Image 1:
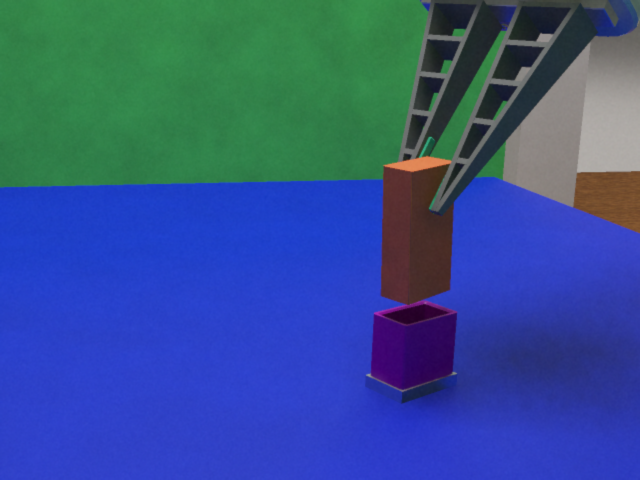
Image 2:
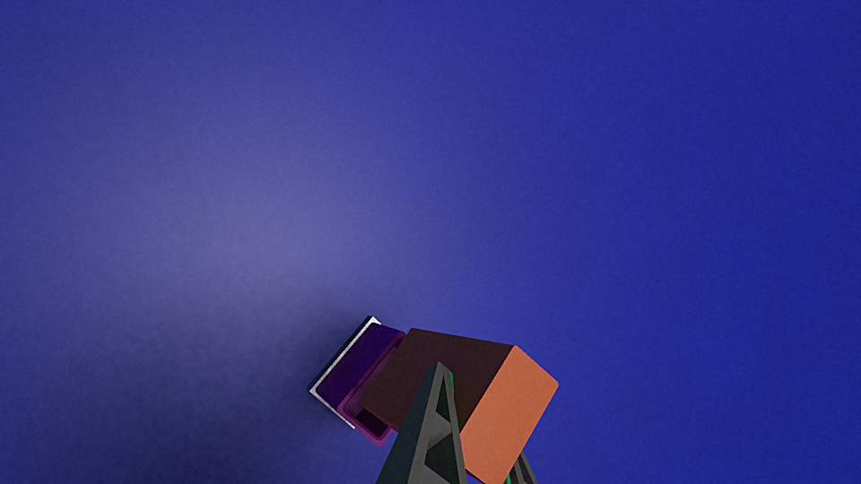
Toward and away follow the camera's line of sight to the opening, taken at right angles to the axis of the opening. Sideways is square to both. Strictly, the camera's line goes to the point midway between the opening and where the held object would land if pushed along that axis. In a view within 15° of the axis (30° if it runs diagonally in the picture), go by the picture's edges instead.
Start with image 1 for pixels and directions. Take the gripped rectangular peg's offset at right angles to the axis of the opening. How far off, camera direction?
6.3 mm too close to the camera.
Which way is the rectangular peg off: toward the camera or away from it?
Toward the camera, 6.3 mm.
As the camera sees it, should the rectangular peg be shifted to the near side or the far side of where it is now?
the far side
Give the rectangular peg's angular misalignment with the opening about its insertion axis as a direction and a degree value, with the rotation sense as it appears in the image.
anticlockwise 4 deg
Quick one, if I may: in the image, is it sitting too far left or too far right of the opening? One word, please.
left
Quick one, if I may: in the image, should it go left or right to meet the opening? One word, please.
right
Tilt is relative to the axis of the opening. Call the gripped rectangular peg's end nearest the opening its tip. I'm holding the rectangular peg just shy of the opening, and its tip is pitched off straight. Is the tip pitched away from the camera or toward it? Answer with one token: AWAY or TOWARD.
AWAY
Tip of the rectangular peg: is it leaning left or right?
Right.
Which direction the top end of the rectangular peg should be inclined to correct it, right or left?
It should be inclined to the right.
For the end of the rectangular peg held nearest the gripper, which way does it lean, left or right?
left
